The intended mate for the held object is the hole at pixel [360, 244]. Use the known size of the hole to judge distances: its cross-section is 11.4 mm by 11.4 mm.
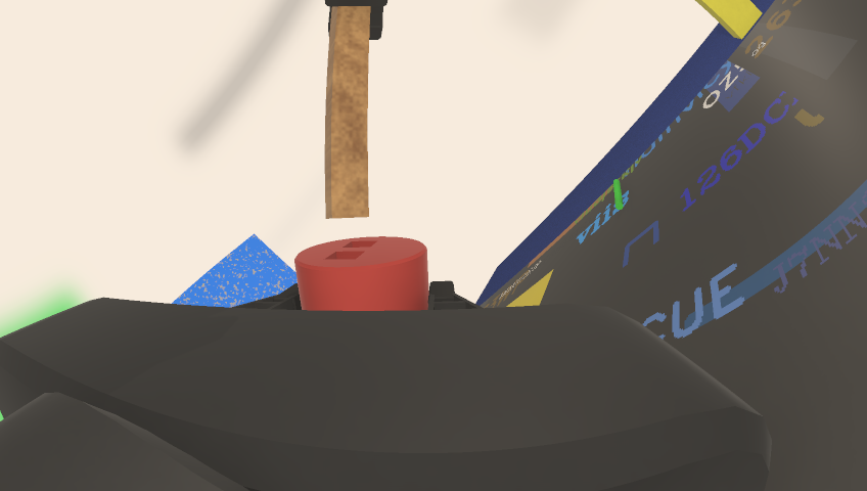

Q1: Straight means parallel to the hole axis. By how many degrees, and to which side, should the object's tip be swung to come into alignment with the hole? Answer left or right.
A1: 3 degrees, right

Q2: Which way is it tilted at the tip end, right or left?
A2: left

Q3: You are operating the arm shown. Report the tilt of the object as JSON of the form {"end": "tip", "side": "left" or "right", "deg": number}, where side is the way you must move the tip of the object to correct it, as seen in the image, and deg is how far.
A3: {"end": "tip", "side": "right", "deg": 3}

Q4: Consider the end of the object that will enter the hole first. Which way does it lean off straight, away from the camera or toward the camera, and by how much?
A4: Toward the camera, 7°

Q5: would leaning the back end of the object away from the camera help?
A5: no

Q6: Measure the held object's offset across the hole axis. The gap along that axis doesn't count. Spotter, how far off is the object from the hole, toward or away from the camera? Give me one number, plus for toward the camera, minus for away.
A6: +39 mm

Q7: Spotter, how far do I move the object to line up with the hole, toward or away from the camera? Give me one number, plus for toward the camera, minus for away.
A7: -39 mm

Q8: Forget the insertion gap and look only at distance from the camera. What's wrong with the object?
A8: Too close to the camera.

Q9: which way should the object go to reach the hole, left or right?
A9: right

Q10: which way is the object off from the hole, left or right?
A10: left
